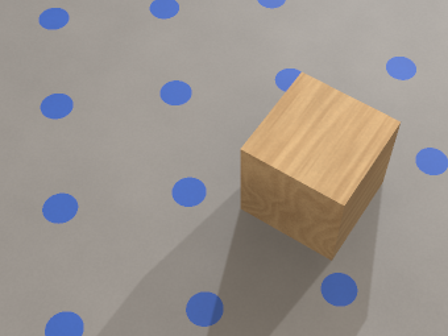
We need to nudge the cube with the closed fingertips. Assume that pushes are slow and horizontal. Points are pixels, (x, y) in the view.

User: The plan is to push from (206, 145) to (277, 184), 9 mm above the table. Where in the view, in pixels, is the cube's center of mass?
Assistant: (316, 167)

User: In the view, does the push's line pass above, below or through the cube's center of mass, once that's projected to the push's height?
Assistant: Below it

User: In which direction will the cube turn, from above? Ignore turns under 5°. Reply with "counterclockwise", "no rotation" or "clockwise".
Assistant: counterclockwise
